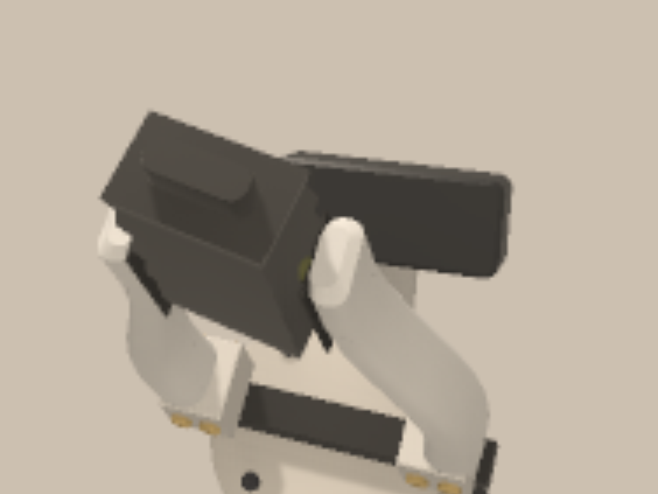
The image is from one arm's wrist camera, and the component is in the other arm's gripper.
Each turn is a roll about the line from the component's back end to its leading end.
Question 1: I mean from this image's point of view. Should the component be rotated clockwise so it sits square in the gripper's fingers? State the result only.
No
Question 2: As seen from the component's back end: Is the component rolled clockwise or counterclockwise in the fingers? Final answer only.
Counterclockwise
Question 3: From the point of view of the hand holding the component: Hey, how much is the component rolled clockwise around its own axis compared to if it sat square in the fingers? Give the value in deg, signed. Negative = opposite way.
-10
